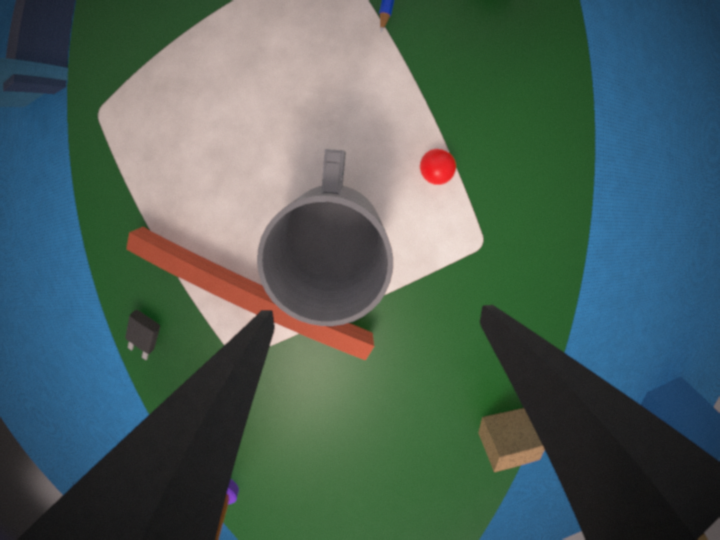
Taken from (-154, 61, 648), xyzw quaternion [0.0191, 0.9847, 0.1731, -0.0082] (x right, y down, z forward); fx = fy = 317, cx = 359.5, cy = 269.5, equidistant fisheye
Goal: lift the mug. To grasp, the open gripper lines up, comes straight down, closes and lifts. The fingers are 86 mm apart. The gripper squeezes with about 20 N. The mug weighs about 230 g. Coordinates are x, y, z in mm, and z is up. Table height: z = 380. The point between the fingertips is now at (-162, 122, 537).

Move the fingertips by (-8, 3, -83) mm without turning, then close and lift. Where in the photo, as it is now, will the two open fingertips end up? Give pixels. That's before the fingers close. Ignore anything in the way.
(315, 261) and (445, 259)

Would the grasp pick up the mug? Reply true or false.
true

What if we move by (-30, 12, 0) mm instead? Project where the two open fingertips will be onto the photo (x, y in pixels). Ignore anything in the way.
(349, 341) and (534, 330)

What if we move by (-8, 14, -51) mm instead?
(311, 297) and (459, 294)
